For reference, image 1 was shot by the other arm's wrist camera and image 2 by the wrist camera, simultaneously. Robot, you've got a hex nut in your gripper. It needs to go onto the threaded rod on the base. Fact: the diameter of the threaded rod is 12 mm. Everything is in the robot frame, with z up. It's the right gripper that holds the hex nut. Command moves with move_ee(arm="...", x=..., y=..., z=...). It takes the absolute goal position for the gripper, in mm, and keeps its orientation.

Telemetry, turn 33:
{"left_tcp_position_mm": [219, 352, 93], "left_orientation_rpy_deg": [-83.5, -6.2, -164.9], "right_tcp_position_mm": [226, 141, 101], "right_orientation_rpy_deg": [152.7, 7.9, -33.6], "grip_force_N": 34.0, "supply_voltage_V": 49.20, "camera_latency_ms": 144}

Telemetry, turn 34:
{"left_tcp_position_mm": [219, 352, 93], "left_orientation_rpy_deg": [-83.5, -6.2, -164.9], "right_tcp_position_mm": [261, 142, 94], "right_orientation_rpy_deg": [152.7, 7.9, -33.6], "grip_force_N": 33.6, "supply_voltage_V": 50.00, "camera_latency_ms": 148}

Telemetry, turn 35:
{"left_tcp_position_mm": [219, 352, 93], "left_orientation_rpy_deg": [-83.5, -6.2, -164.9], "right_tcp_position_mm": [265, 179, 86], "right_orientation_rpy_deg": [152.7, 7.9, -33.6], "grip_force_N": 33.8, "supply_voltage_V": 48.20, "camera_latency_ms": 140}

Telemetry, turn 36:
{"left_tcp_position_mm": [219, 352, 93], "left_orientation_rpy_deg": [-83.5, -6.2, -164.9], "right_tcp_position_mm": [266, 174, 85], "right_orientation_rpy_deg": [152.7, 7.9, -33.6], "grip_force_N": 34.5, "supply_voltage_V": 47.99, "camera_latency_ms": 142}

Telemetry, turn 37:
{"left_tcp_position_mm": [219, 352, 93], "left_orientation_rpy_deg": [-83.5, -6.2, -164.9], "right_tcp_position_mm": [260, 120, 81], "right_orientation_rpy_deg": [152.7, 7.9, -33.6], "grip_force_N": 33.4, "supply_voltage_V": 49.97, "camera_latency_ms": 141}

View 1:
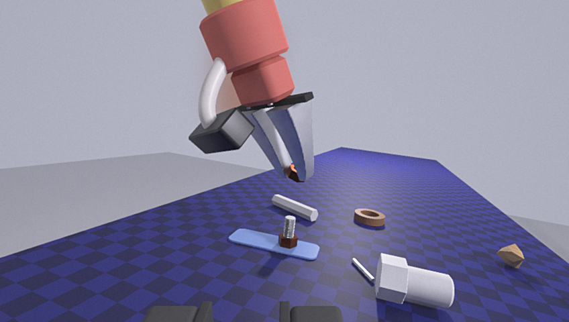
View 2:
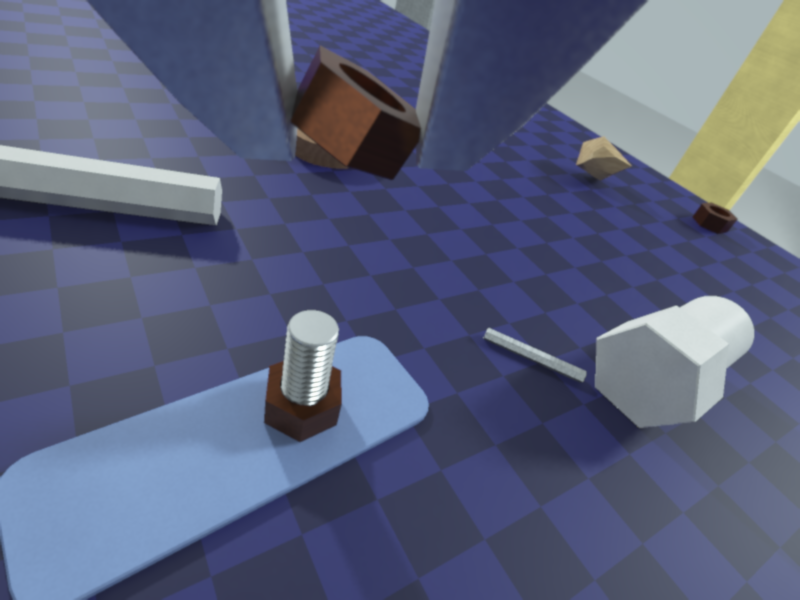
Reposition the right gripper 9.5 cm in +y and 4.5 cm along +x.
move_ee(arm="right", x=305, y=215, z=81)
